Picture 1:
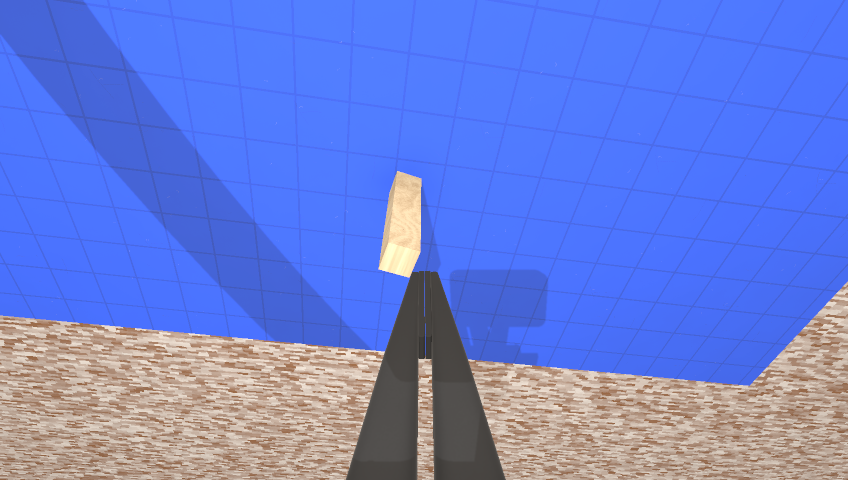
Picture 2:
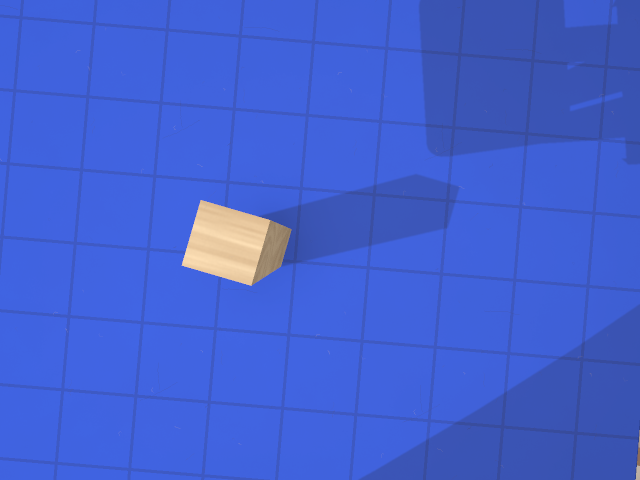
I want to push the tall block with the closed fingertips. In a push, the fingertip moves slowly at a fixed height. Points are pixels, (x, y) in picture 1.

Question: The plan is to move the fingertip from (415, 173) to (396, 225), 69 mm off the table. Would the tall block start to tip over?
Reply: Yes
